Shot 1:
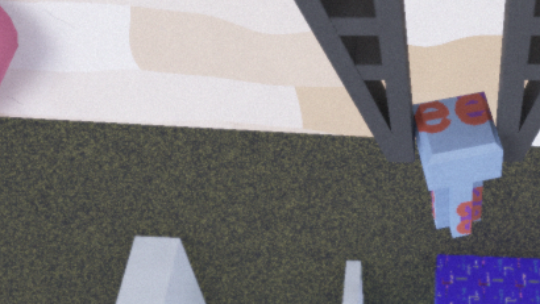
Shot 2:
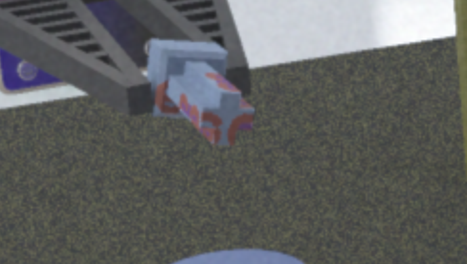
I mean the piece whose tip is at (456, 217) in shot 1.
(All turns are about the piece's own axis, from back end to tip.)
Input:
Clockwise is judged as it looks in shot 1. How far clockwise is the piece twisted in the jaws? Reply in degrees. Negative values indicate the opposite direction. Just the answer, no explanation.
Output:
-13
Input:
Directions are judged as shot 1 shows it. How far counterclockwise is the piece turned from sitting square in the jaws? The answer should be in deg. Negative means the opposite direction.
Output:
13
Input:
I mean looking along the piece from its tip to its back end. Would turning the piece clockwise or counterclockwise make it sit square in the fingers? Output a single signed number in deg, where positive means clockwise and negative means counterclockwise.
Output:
-13
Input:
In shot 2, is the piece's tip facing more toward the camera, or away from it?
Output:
toward
